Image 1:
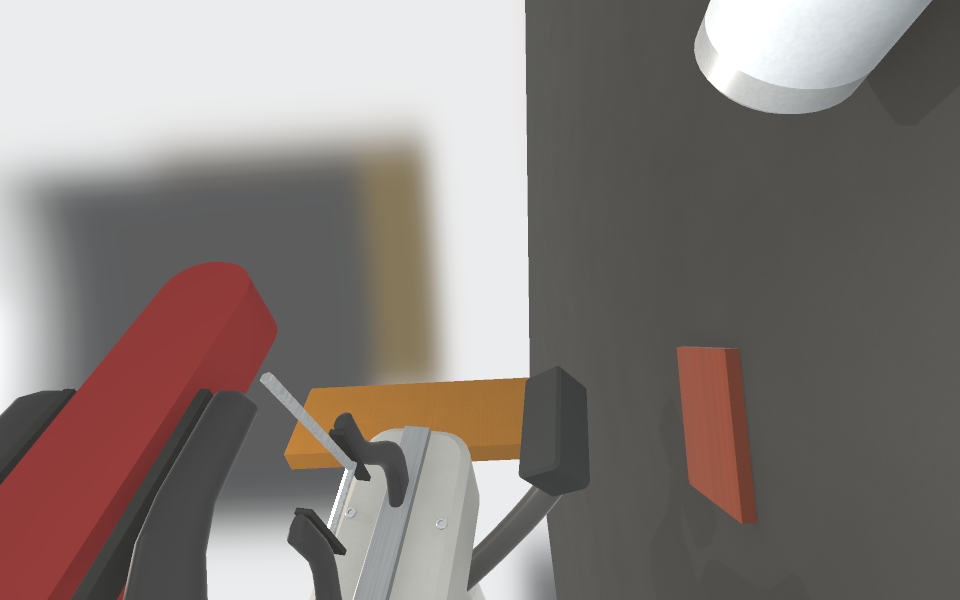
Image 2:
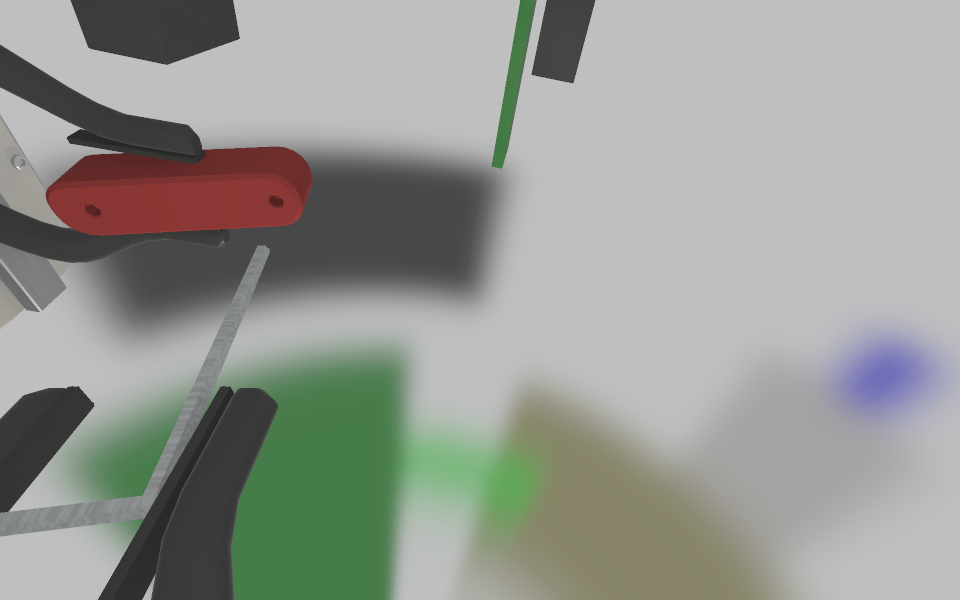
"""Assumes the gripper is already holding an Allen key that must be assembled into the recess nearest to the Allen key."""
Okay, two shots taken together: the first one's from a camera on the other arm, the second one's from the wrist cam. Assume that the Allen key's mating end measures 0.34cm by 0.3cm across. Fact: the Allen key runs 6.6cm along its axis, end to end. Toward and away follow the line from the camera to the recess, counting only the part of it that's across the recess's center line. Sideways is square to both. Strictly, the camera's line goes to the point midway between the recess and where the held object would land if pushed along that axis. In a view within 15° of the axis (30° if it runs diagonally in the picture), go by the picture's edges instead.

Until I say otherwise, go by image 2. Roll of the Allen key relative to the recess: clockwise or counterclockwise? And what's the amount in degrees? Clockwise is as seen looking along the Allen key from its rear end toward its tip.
0 deg
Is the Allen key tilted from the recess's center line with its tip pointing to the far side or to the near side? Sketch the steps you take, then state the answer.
Tip at (263, 250)
50 mm back along its center line: (189, 420)
If it were straight, that would be at (184, 435)
The difference has a component of 14.4 px to the near side
At about 3.11 px/mm, that's 14.4 / 3.11 = 4.6 mm
Its rear end leans asin(4.6 / 50) = 5° that way, so its tip points to the far side
Final answer: far side
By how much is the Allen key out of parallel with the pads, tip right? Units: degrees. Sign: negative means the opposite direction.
-8
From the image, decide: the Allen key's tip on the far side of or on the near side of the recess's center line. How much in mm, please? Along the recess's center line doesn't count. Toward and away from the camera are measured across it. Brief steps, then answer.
Image 2: tip at (263, 250), recess at (275, 201)
Image 1: tip at (266, 377), recess at (243, 336)
Let g be the gap along the axis, d the offset away from image 2's camera, and s the offset to the right in image 2
s ≈ 1.8 mm
In image 2 it looks 12.1 mm out along the axis: 0.6 g + 0.8 d - 0.01 s = 12.1
In image 1 it looks 11.4 mm out along the axis: 0.71 g - 0.18 d - 0.68 s = 11.4
Solving: g = 18.2 mm, d = 1.5 mm
Final answer: far side, 1.5 mm
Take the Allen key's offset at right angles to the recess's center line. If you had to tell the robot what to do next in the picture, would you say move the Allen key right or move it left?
I'd say move it left.
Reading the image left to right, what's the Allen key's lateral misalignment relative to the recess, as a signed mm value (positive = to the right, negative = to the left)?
+1.8 mm
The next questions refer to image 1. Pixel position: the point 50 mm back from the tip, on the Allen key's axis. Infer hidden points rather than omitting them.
(337, 452)
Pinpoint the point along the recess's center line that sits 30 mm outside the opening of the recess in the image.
(290, 404)
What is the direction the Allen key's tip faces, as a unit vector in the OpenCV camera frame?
[-0.11, -0.63, -0.77]
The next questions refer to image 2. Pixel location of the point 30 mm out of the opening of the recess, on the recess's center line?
(243, 274)
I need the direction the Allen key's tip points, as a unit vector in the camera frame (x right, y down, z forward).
[-0.12, -0.63, 0.76]
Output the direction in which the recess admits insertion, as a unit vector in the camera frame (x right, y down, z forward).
[-0.08, -0.70, 0.71]
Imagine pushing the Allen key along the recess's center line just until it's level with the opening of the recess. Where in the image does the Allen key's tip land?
(280, 209)
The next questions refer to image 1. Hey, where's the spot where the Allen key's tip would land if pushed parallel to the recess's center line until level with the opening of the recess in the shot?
(234, 332)
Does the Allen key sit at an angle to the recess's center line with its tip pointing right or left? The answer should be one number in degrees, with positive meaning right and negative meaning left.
-5
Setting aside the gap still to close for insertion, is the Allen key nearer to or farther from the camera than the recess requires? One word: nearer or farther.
farther
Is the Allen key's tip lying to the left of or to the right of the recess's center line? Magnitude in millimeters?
left, 1.1 mm
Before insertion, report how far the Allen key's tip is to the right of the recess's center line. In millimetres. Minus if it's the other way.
-1.1
